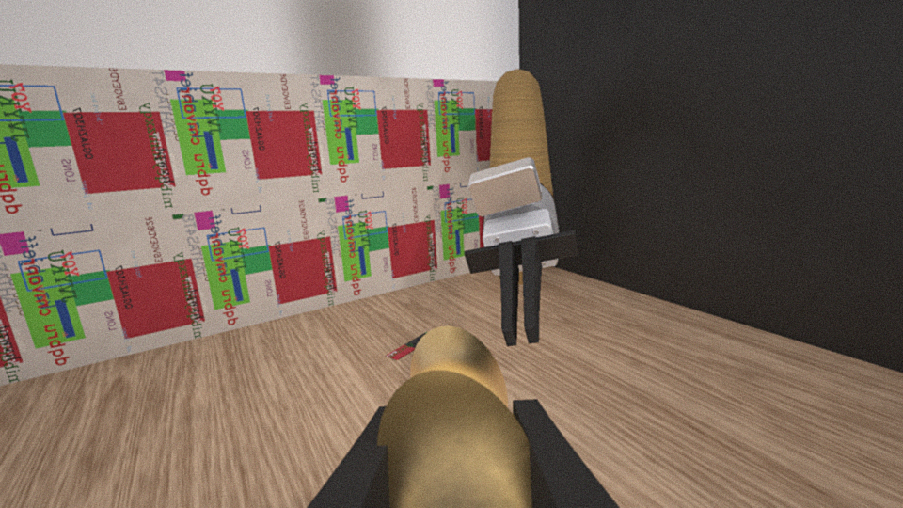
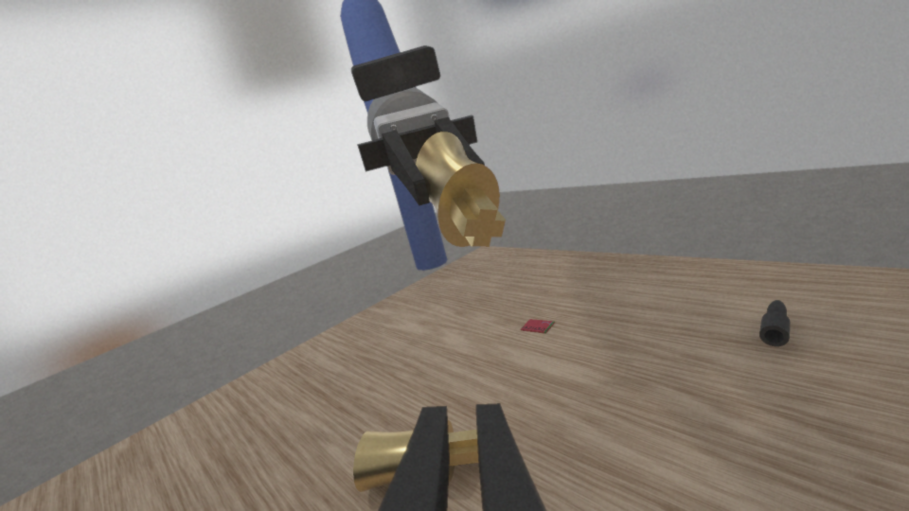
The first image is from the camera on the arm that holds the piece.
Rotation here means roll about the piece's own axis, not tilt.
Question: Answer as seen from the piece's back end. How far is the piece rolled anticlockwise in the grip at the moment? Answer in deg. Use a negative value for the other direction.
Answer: 20
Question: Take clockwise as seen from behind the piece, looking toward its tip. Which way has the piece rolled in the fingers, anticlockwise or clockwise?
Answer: Anticlockwise
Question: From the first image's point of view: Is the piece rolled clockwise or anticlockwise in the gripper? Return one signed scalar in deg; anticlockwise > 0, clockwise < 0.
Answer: 20
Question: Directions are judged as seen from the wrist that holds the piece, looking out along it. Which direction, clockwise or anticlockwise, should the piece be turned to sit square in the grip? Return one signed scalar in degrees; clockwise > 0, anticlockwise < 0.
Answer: 20
